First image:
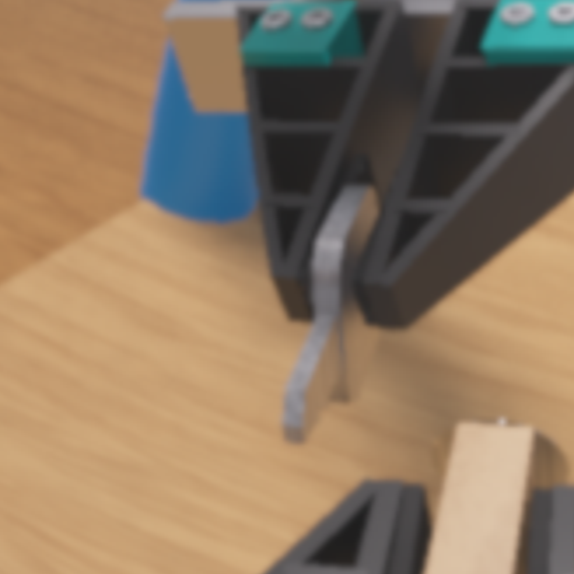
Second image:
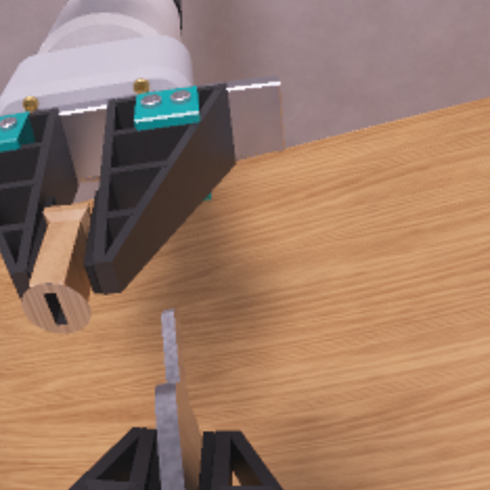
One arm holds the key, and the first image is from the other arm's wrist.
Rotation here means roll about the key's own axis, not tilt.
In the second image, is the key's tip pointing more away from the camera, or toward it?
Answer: away
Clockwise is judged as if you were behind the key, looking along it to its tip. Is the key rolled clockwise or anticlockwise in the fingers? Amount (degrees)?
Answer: anticlockwise, 5.2°
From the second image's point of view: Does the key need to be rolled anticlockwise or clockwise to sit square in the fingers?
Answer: clockwise
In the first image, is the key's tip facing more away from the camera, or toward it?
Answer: toward
